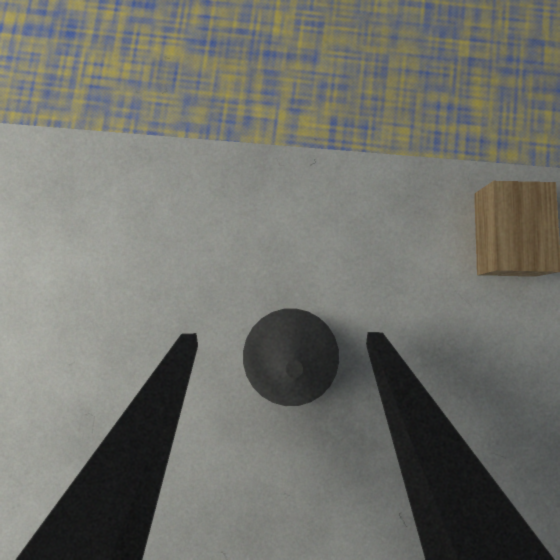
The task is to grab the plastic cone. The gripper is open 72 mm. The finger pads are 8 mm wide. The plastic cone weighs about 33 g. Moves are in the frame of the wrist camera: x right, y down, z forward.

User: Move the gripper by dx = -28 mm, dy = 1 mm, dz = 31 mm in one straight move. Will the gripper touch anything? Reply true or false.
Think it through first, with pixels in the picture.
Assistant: Path of the gripper's tip: (281, 338) to (226, 330)
Height above the table: 31 mm to 0 mm
After 22 mm, a finger hits the plastic cone at (327, 343).
Answer: true

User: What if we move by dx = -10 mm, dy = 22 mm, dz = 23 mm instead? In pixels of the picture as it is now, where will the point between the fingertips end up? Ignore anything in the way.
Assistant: (262, 377)
